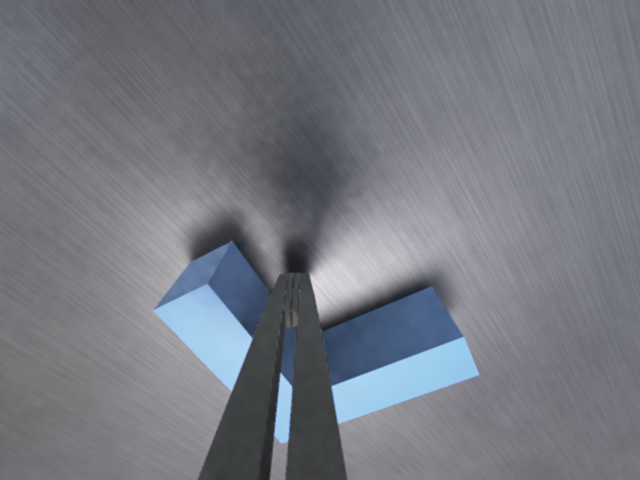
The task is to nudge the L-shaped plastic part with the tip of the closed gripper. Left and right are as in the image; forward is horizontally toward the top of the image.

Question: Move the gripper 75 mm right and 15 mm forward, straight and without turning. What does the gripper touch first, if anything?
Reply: Nothing
